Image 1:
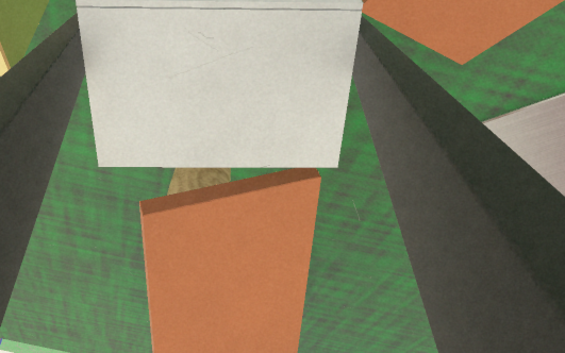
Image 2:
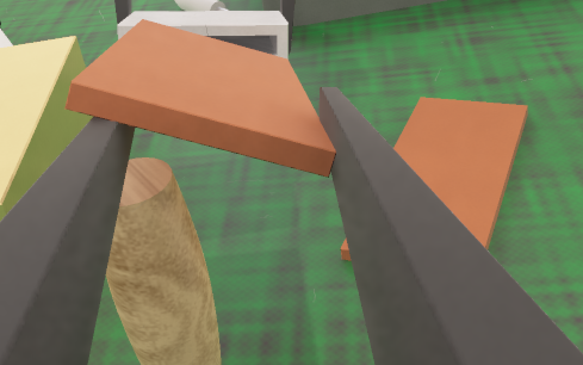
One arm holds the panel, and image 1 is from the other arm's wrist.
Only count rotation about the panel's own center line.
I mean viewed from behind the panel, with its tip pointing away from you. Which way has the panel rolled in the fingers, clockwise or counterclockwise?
clockwise
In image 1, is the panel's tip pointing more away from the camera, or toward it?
toward
